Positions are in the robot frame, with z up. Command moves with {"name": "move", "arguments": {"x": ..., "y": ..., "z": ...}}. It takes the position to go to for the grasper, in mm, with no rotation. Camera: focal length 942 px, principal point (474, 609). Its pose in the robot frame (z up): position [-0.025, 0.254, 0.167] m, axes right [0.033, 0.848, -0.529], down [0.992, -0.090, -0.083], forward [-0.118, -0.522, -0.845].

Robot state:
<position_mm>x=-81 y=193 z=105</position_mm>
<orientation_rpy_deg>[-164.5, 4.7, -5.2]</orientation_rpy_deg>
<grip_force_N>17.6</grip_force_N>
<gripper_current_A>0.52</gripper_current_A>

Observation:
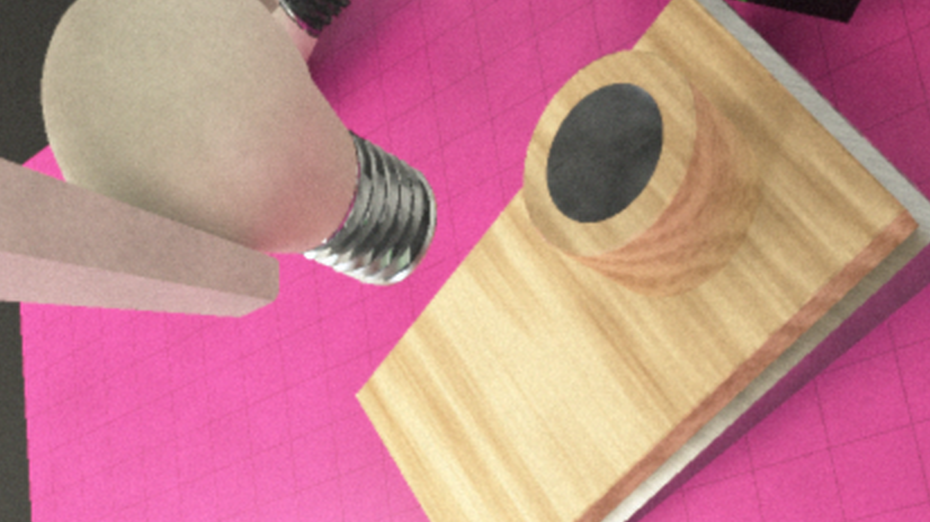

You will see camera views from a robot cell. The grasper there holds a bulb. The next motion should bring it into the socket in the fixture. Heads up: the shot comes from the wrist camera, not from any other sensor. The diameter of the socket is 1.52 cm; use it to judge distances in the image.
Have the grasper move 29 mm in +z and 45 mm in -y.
{"name": "move", "arguments": {"x": -81, "y": 148, "z": 134}}
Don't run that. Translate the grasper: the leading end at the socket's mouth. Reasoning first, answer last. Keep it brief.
Now at x=-81 y=193 z=105
Move by x=-5 y=23 z=-8
x: -81 - 5 = -86
y: 193 + 23 = 216
z: 105 - 8 = 97
Final answer: {"name": "move", "arguments": {"x": -86, "y": 216, "z": 97}}
